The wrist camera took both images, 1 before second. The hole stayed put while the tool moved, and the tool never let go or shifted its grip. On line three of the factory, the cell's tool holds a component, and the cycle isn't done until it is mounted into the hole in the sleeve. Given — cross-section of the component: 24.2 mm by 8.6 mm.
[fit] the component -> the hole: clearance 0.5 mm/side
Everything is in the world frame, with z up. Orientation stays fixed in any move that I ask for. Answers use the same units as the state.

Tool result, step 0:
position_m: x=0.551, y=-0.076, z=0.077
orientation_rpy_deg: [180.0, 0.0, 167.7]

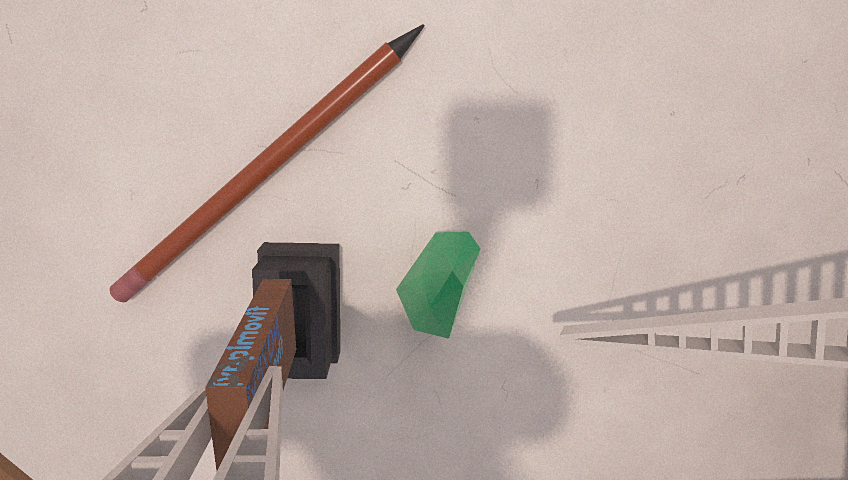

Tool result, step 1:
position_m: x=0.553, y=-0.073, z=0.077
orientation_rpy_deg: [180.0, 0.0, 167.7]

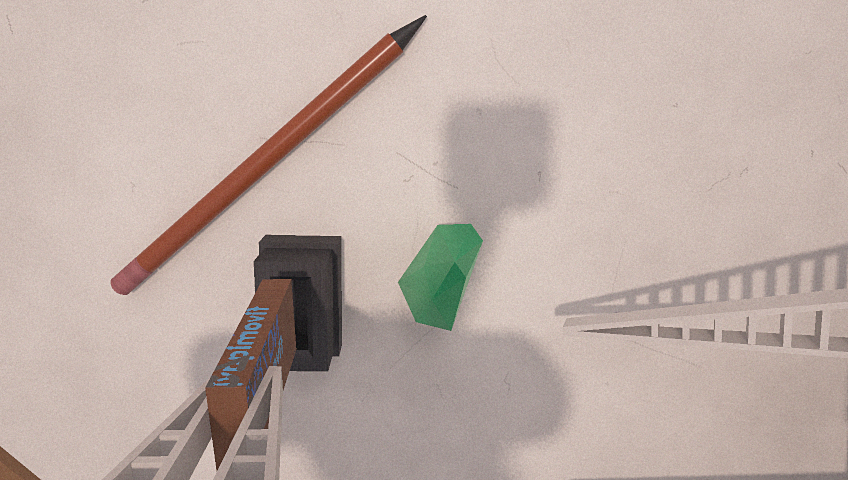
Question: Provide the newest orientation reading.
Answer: [180.0, 0.0, 167.7]
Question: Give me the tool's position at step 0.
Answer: x=0.551, y=-0.076, z=0.077
